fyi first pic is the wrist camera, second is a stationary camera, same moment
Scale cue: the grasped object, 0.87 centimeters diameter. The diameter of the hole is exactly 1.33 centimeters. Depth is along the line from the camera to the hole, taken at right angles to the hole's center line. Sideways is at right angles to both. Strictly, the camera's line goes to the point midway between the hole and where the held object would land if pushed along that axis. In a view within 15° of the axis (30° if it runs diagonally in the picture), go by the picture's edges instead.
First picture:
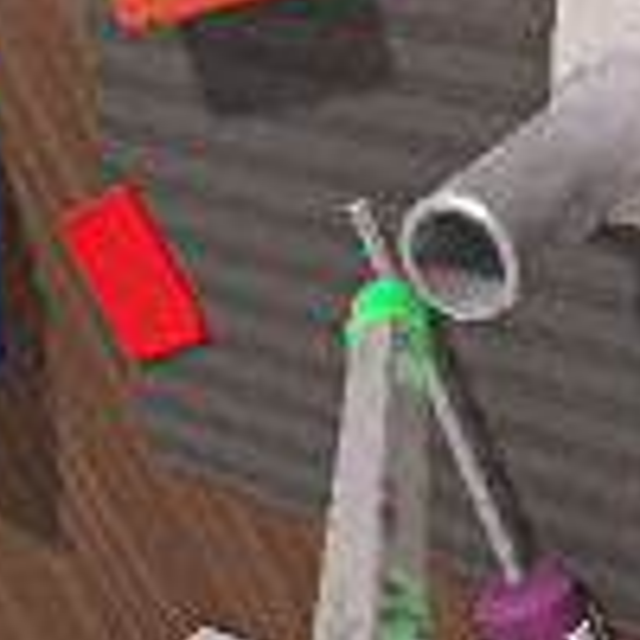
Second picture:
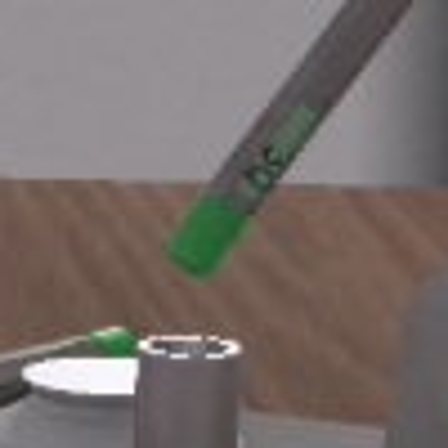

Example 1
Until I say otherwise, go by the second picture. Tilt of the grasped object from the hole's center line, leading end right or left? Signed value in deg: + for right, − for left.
-35
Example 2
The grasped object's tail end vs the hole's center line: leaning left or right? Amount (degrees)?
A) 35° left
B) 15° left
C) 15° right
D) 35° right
D
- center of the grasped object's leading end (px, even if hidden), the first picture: (389, 314)
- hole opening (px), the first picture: (456, 261)
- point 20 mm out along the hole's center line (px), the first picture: (363, 336)
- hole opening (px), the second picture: (189, 346)
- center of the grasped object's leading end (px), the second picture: (182, 264)
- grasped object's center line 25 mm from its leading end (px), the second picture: (278, 136)
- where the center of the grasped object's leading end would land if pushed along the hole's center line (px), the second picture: (179, 346)
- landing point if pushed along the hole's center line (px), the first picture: (448, 266)
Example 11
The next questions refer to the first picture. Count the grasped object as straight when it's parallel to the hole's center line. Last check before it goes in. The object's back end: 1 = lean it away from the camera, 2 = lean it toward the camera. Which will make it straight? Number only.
1
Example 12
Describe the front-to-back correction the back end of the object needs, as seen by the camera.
Leaning away from the camera
